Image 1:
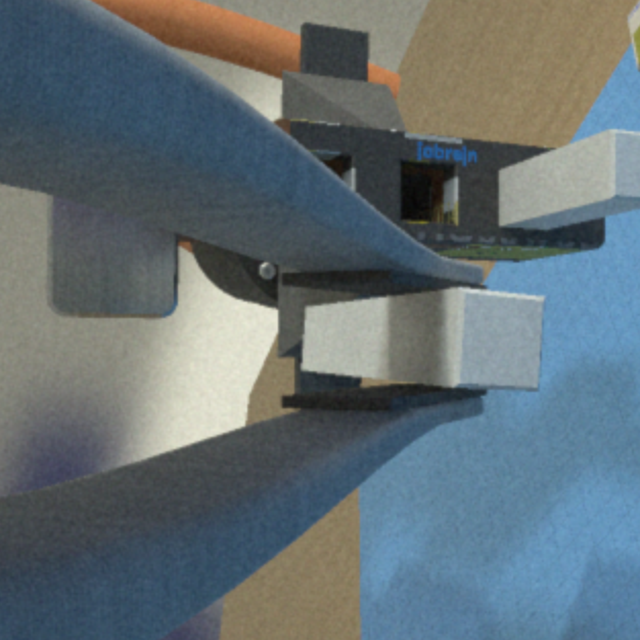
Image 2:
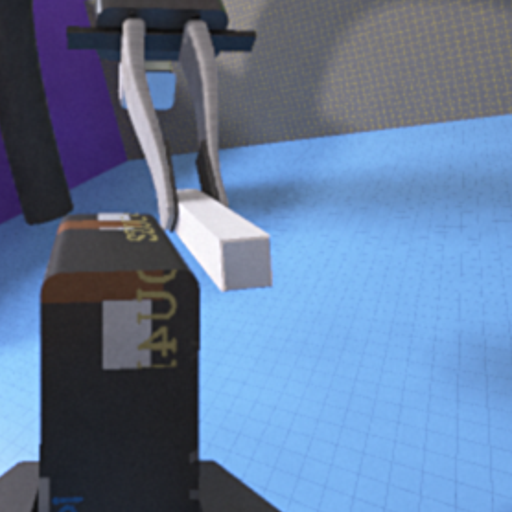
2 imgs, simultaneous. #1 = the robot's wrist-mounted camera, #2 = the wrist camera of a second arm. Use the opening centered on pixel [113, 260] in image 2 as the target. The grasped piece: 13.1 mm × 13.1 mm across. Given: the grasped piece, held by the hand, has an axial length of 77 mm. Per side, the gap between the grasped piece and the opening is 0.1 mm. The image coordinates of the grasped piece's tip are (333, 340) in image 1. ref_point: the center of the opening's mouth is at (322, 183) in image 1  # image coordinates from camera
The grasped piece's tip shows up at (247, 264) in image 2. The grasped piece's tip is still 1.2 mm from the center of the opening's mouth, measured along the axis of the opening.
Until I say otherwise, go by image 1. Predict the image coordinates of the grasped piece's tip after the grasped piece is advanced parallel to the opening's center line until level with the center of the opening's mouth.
(331, 340)
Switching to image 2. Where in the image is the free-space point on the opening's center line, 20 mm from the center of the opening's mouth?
(110, 238)
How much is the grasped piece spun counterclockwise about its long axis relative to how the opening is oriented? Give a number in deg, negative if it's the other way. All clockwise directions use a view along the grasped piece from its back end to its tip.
-4.1
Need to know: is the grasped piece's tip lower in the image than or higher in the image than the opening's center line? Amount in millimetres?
lower, 2 mm
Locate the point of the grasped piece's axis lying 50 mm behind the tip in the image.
(197, 219)
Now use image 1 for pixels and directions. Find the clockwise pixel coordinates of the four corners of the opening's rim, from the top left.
(291, 149), (352, 155), (352, 217), (291, 213)
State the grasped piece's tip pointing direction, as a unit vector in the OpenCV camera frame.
[-0.44, 0.00, 0.90]
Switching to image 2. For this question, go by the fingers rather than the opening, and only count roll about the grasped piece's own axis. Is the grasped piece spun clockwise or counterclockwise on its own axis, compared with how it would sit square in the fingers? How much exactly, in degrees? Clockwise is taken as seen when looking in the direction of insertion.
clockwise, 4.1°
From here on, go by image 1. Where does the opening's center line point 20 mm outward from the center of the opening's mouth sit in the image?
(352, 167)
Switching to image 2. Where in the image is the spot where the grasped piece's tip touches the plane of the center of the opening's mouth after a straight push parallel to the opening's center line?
(248, 266)
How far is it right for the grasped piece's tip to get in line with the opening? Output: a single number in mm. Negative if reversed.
-33
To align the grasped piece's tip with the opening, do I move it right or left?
left
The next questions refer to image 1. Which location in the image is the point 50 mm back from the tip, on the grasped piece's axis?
(424, 340)
